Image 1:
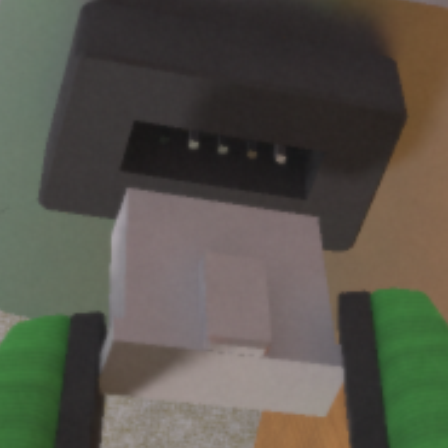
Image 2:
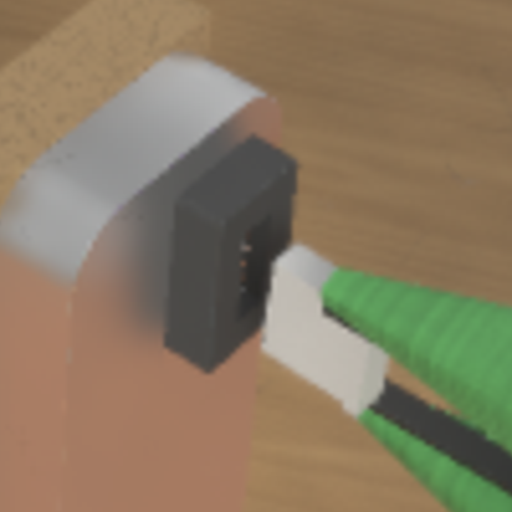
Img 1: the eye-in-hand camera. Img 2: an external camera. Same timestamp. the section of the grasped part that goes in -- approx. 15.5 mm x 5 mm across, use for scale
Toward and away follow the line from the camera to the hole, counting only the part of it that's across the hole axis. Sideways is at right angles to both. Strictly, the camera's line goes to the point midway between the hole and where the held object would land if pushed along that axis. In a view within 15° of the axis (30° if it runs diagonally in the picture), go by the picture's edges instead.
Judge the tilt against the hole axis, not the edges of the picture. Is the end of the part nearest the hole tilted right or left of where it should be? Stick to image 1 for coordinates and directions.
left
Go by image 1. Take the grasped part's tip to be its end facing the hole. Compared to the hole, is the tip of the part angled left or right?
Left.
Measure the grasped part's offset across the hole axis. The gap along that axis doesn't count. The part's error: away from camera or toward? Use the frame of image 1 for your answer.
Away from the camera.
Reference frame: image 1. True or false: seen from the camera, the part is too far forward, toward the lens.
False
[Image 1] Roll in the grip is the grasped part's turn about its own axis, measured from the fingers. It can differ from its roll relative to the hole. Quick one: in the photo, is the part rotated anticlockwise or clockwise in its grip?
It's rotated clockwise in its grip.
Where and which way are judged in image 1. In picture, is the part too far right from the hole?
No
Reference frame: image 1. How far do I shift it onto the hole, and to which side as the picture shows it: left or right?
0.7 mm to the right
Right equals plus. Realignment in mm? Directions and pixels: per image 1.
0.7 mm
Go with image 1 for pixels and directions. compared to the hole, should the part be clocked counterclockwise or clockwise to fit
counterclockwise
